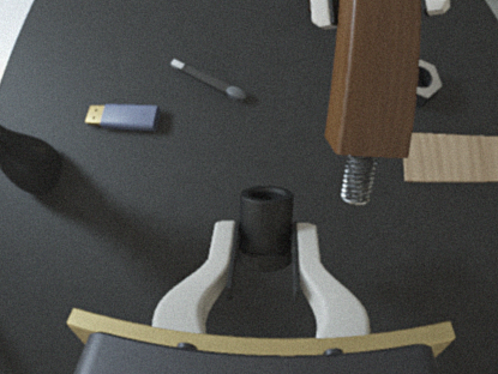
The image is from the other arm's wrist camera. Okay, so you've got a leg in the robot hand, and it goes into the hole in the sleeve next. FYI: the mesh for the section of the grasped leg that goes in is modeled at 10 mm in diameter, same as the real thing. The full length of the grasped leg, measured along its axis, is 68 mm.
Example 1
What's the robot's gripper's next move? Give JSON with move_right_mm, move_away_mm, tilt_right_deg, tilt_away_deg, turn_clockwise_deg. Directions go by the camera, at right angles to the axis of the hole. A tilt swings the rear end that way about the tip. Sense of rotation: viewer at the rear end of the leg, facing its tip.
{"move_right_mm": -30.3, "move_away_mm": 3.4, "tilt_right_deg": -4, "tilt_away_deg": 4, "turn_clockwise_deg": 0}
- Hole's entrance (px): [267, 193]
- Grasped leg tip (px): [355, 199]
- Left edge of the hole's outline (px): [251, 192]
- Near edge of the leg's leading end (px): [356, 205]
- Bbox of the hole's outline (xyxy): [250, 188, 283, 198]
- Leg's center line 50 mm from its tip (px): [375, 46]
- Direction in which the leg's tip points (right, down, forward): [-0.07, 0.99, 0.15]
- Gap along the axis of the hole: 0.6 mm
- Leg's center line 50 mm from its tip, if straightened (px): [362, 46]
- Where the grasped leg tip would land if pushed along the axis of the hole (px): [354, 200]
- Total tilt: 6°
